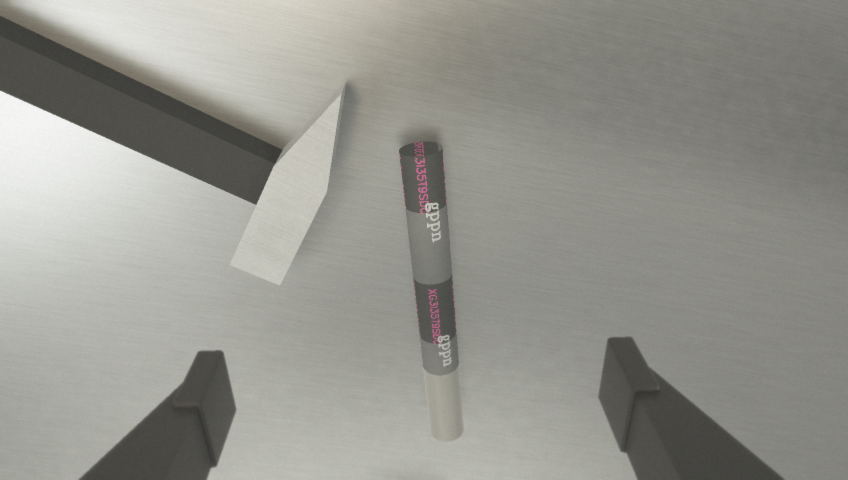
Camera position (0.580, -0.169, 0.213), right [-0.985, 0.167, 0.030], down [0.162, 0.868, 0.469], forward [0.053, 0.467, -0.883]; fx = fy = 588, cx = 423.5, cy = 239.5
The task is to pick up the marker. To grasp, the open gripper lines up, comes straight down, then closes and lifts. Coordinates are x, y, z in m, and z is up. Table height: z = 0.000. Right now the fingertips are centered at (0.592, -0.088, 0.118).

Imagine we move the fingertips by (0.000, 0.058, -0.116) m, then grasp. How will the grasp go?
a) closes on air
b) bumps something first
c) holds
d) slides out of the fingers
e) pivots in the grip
c

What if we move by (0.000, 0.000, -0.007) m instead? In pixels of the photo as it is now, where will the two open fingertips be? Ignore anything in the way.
(239, 357) and (591, 345)

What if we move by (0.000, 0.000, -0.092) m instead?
(300, 198) and (523, 192)
